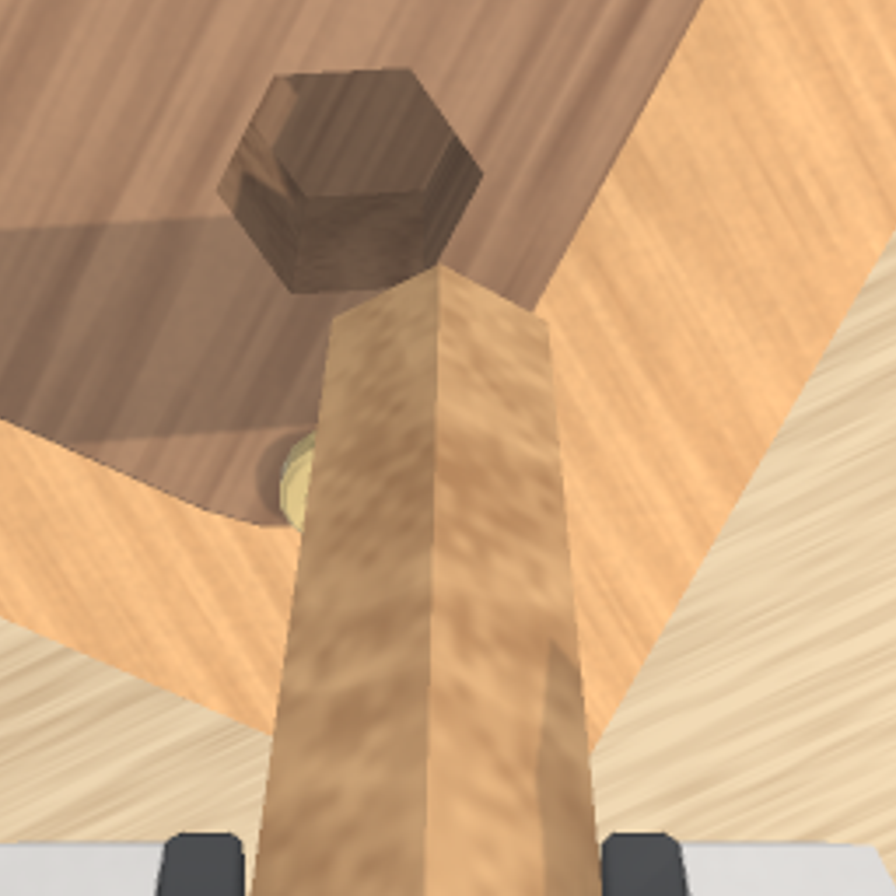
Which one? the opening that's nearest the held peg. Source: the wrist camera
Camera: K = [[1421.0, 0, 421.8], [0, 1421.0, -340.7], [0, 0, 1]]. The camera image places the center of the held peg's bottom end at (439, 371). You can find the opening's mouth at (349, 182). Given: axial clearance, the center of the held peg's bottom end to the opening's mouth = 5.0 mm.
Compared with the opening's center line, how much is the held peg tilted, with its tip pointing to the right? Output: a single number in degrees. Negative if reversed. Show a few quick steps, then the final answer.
Tip at (439, 371)
20 mm back along its center line: (431, 733)
If it were straight, that would be at (446, 717)
The difference has a component of 13.6 px to the left
At about 27.35 px/mm, that's 13.6 / 27.35 = 0.5 mm
Its tail end leans asin(0.5 / 20) = 1° that way, so its tip points to the right
=> 1

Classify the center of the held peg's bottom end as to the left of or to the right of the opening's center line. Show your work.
Tip at (439, 371), opening at (349, 182)
Gap along the axis ≈ 5.0 mm
Pushed straight in, it lands at (438, 312)
Its miss has a component of 93.8 px to the right
Scale that way ≈ 18.66 px/mm
Offset = 93.8 / 18.66 = 5.0 mm
=> right

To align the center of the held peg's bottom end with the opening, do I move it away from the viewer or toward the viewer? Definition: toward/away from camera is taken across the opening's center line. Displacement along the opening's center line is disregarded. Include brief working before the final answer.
Tip at (439, 371), opening at (349, 182)
Gap along the axis ≈ 5.0 mm
Pushed straight in, it lands at (438, 312)
Its miss has a component of 127.1 px away from the viewer
Scale that way ≈ 17.43 px/mm
Offset = 127.1 / 17.43 = 7.3 mm
=> toward

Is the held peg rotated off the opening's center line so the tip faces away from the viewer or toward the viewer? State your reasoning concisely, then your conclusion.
If it were straight, the held peg would be seen about 34° from end-on
It's seen about 36° from end-on
Its tail end leans 36 - 34 = 2° away from the viewer, so its tip points toward the viewer
=> toward
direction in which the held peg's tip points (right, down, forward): [0.03, -0.17, 0.99]
